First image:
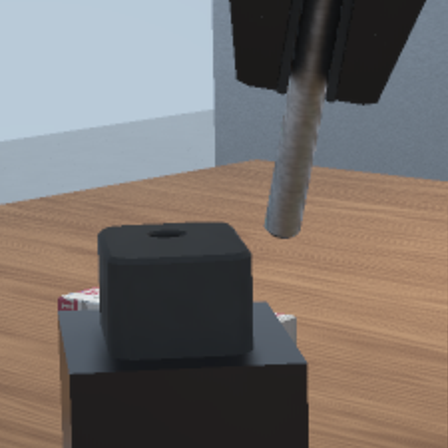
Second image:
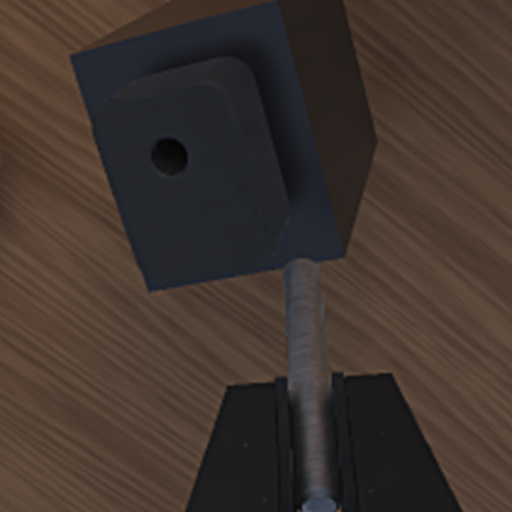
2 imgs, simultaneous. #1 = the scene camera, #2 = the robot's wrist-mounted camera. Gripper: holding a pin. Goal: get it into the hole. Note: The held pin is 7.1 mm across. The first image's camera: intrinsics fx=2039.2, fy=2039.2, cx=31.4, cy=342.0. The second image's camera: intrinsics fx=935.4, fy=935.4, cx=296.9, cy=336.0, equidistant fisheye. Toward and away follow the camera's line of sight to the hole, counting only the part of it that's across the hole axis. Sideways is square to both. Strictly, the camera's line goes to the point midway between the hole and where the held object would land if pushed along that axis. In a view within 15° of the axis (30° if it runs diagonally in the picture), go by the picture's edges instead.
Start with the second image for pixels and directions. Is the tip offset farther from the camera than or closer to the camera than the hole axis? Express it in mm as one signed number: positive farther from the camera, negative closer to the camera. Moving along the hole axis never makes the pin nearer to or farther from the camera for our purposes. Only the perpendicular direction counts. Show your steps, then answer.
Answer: The second image: tip at (301, 269), hole at (168, 157)
The first image: tip at (281, 232), hole at (166, 233)
Let g be the gap along the axis, d the offset away from the second image's camera, and s the offset to the right in the second image
s ≈ 32.5 mm
In the second image it looks -1.4 mm out along the axis: 0.42 g + 0.89 d - 0.2 s = -1.4
In the first image it looks -0.4 mm out along the axis: 0.98 g - 0.14 d - 0.12 s = -0.4
Solving: g = 4.1 mm, d = 3.8 mm
Answer: 3.8

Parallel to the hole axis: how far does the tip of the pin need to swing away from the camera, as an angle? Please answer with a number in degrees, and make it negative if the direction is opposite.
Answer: 7

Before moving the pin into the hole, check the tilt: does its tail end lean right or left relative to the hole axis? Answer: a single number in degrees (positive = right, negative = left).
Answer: 18

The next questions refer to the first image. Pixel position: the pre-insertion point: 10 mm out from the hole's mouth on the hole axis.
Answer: (165, 186)

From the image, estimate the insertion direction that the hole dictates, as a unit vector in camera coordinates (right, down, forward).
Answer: [0.04, 0.97, 0.23]

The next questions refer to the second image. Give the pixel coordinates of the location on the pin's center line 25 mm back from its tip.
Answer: (308, 364)

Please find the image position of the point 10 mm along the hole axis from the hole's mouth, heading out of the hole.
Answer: (152, 174)

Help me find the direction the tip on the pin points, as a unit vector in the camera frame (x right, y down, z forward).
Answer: [-0.05, -0.69, 0.72]

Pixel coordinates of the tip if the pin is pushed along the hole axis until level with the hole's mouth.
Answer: (304, 261)

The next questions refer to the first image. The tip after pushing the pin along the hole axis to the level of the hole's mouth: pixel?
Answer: (281, 252)

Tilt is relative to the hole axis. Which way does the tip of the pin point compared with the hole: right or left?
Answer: Left

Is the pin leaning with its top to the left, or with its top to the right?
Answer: Top to the right

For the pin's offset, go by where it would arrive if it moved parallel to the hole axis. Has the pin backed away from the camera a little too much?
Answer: No

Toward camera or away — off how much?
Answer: 23.2 mm toward the camera.

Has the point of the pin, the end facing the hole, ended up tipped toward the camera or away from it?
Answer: Away from it

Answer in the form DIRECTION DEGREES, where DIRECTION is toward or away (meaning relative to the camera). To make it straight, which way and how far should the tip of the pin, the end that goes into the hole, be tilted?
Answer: toward 17
